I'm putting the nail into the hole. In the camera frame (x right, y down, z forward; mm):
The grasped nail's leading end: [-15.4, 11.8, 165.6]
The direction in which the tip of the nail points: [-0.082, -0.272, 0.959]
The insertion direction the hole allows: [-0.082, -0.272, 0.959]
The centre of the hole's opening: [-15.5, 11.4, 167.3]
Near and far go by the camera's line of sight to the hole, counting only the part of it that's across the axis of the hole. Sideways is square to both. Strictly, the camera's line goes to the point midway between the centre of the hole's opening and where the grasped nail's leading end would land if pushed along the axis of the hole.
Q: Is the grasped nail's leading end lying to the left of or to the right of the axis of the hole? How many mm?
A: 0.0 mm
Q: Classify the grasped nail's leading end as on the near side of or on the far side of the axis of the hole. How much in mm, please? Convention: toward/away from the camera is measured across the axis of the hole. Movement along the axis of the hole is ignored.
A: Near side, 0.1 mm
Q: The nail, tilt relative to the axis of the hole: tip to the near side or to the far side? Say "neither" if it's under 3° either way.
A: neither
